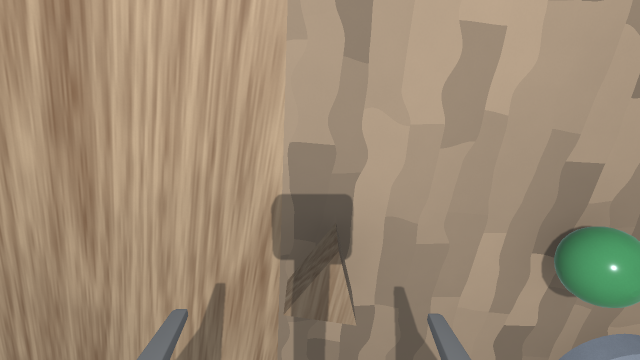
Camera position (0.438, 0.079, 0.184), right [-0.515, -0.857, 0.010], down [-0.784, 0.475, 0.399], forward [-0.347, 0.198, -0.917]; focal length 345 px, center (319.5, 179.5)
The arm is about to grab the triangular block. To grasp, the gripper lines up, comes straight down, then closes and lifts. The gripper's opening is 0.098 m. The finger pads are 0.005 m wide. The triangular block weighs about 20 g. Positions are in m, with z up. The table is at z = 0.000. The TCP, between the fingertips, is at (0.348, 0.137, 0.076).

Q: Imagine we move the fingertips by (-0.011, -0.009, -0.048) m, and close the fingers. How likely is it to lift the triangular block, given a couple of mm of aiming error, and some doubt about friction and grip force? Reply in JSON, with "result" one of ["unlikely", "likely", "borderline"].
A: {"result": "borderline"}

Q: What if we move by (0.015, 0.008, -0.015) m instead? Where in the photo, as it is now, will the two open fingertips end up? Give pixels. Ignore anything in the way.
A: (162, 270) and (386, 275)

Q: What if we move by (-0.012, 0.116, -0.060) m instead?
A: (90, 326) and (243, 329)
